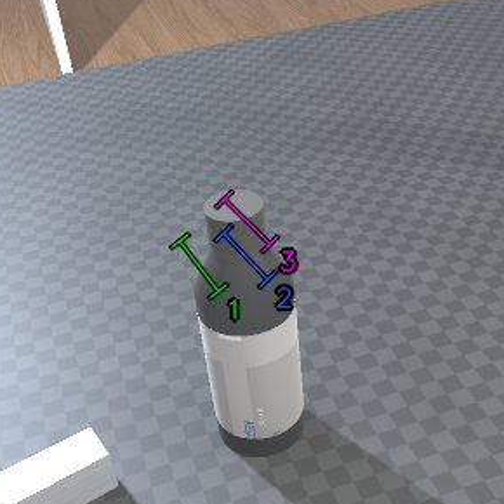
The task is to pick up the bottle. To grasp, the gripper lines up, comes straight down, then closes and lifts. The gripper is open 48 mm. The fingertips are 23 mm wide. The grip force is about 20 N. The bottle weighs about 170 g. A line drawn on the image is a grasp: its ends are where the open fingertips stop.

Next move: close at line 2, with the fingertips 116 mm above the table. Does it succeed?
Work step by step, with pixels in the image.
Open fingertips: (223, 233) and (267, 279)
Way in: clear.
The fingers overlap it by 31 mm from their tips.
Width at the pads: 34 mm
Once gripped, the pads press on it about 30° from head-on.
Weight: about 170 g
Center of mass: (251, 341), 3 mm horizontally from the middle of where it's gripped
The pads can hold that.
Answer: Yes
